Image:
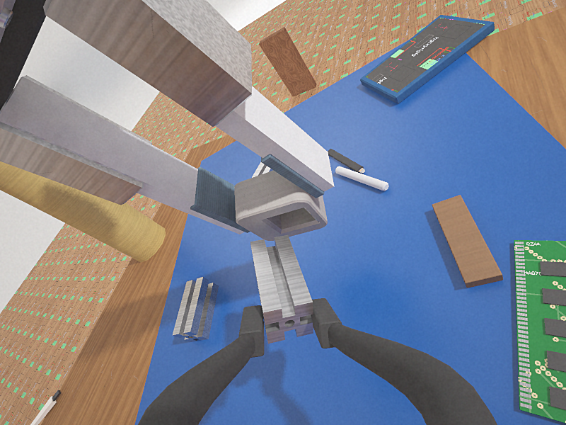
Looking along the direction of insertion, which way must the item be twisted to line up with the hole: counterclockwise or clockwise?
counterclockwise
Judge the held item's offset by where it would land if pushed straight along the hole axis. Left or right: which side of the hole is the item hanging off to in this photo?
left
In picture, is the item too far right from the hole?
No
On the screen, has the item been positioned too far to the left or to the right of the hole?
It has been positioned too far to the left.
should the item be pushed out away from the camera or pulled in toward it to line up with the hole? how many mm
pulled in toward the camera, 3.3 mm
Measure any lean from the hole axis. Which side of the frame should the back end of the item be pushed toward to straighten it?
Left
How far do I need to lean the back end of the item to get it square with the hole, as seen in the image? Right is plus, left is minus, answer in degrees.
-7°
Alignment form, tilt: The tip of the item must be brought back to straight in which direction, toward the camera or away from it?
The tip must be brought back 32° toward the camera.
